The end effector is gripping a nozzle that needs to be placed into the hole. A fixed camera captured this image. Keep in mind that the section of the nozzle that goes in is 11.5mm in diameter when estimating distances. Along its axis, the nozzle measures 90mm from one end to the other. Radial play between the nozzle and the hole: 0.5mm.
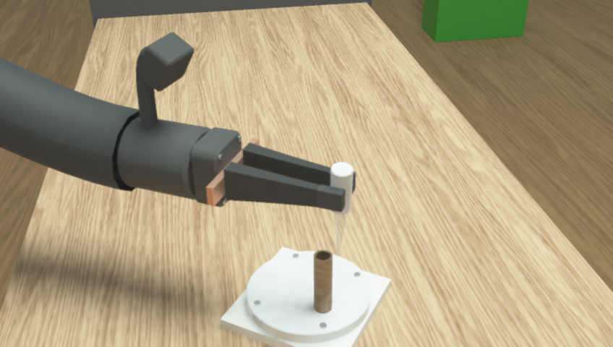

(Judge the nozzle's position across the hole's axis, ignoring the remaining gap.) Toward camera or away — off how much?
3.2 mm away from the camera.
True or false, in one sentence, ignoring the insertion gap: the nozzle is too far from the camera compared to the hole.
True, it is too far from the camera.
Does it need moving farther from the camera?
No.
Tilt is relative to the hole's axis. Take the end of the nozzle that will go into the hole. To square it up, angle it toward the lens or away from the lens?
Toward the lens
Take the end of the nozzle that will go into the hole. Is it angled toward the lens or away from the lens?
Away from the lens
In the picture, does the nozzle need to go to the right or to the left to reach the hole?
It needs to go to the left.
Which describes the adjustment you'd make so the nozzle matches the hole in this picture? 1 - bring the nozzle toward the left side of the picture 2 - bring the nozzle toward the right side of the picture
1
